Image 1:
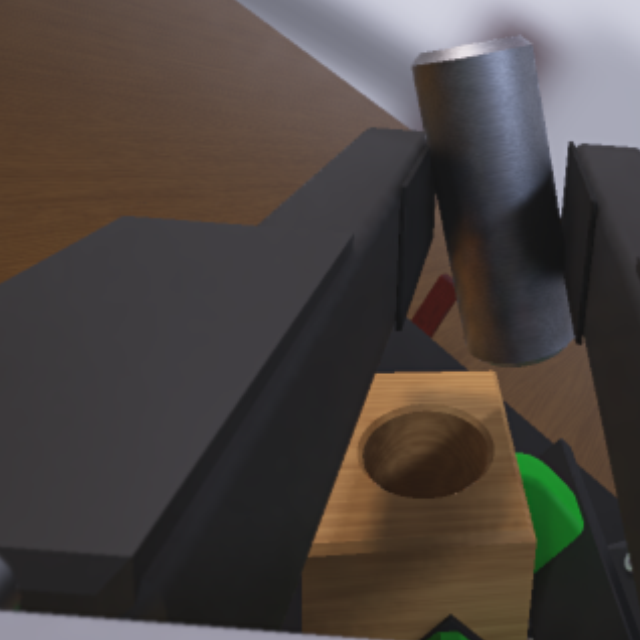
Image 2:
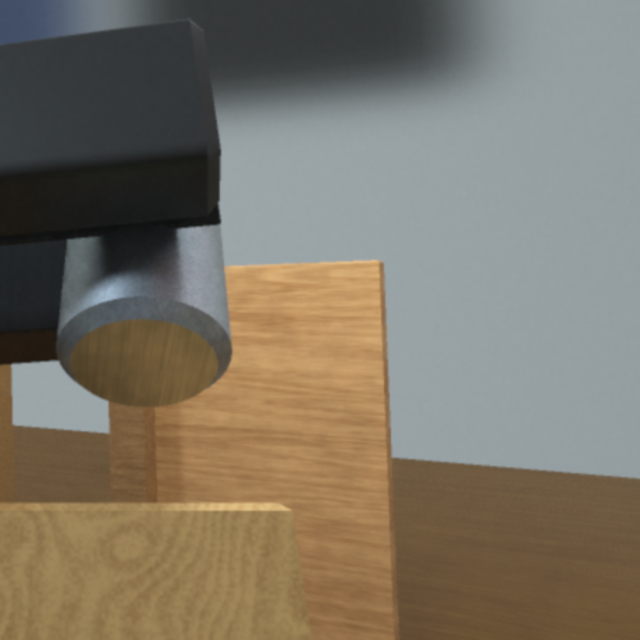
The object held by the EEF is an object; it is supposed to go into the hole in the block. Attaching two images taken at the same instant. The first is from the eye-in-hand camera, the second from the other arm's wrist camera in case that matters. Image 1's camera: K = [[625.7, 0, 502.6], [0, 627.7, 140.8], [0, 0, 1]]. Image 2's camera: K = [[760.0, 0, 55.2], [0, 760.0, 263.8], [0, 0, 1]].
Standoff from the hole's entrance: 15.8 mm
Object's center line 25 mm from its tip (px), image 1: [500, 217]
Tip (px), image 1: [523, 341]
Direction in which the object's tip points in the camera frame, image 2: [-0.08, 0.72, -0.69]
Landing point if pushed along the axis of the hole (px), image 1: [516, 414]
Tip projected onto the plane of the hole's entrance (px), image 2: [151, 497]
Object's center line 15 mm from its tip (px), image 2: [143, 276]
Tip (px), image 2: [142, 366]
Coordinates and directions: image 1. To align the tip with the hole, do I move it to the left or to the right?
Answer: Left
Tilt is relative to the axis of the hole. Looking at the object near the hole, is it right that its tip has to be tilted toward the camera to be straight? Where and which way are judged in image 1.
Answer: No
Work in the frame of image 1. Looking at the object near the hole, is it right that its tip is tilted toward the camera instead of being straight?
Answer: Yes
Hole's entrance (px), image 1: [426, 446]
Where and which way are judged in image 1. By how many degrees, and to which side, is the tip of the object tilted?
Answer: 14° to the right
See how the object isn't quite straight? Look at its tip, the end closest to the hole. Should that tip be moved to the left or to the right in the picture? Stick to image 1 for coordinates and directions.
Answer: Left
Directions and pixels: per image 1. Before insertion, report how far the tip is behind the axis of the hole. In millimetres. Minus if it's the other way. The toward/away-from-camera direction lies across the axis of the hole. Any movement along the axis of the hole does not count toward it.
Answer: 10.6
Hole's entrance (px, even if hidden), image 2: [76, 529]
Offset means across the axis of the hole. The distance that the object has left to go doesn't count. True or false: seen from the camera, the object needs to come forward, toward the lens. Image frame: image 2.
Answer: False
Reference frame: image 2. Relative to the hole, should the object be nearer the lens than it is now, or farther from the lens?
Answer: Farther
